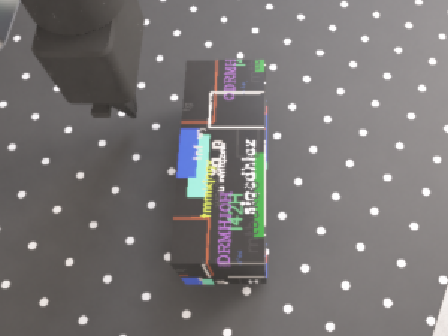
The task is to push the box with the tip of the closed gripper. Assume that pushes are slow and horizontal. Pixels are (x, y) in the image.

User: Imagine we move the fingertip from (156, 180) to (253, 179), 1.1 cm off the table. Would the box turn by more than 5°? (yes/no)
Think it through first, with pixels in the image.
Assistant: In the image, it goes mostly right.
The center of mass is at (226, 170). Projected to the push's height, it's at (228, 180).
The push's line passes through the center of mass.
Pushing right, through the center of mass, slides it with almost no turn.
Answer: no
